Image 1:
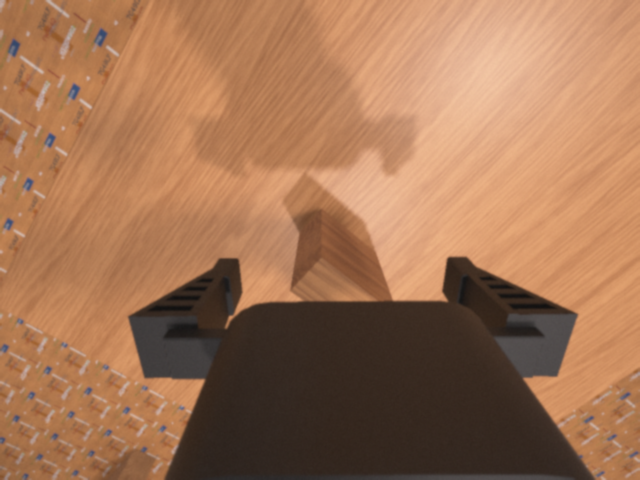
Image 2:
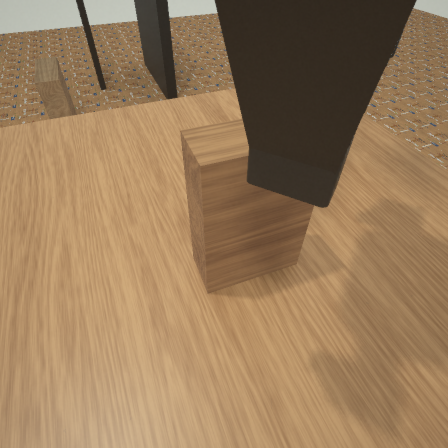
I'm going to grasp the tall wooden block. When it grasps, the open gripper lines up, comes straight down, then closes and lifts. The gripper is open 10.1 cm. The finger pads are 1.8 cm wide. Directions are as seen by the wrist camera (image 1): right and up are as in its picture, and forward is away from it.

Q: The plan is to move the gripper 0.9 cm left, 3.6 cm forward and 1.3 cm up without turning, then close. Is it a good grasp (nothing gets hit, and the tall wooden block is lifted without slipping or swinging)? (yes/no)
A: no

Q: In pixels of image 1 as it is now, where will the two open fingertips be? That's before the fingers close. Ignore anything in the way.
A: [239, 248] and [406, 247]

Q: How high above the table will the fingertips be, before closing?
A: 7.5 cm

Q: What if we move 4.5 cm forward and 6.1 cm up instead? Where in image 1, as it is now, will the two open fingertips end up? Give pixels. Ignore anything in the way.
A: [257, 172] and [417, 171]

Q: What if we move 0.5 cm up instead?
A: [241, 265] and [443, 264]
